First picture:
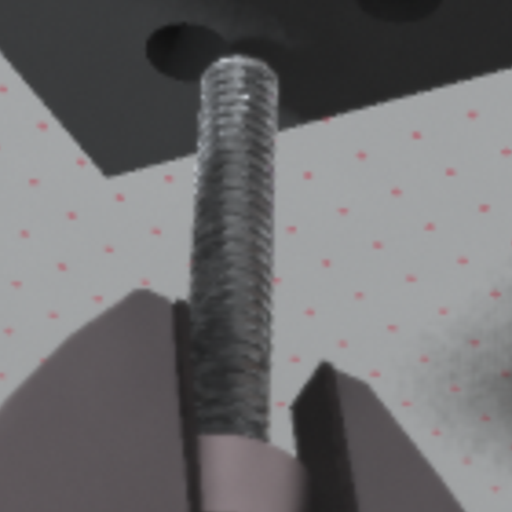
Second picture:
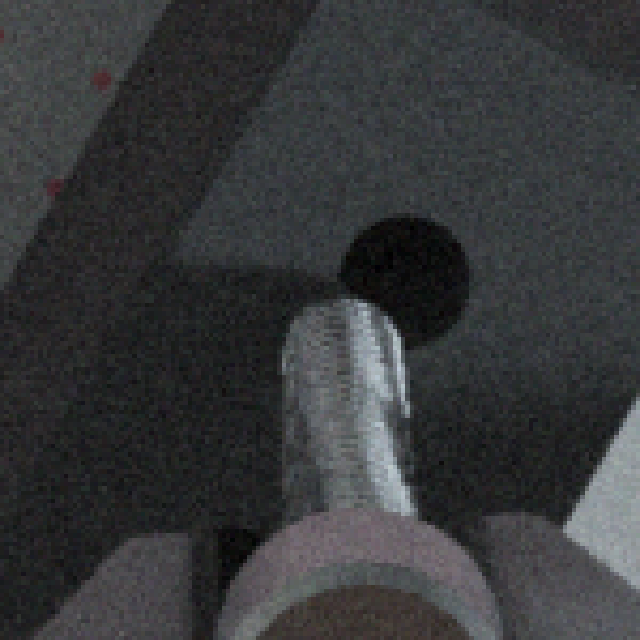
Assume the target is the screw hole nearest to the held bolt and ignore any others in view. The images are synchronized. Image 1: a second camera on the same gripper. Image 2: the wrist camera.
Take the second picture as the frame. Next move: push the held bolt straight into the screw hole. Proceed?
No. Tilt the held bolt's rear end 3.2 degrees right, pivoting on its tip. Move the held bolt 4.0 mm right and 1.7 mm closer to the camera. Then guide it straight in.
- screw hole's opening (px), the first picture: (188, 52)
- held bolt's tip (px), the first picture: (239, 79)
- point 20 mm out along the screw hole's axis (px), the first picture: (155, 277)
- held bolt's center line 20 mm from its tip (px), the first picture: (229, 312)
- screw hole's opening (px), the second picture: (404, 282)
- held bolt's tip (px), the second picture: (341, 351)
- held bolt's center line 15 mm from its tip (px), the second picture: (348, 473)
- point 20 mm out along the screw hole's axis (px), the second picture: (446, 422)
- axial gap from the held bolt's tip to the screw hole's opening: 2.6 mm
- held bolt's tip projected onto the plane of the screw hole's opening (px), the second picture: (337, 334)
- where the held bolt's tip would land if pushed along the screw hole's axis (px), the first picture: (243, 53)
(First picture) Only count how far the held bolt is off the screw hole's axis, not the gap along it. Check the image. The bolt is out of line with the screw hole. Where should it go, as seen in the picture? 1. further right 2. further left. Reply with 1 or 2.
2
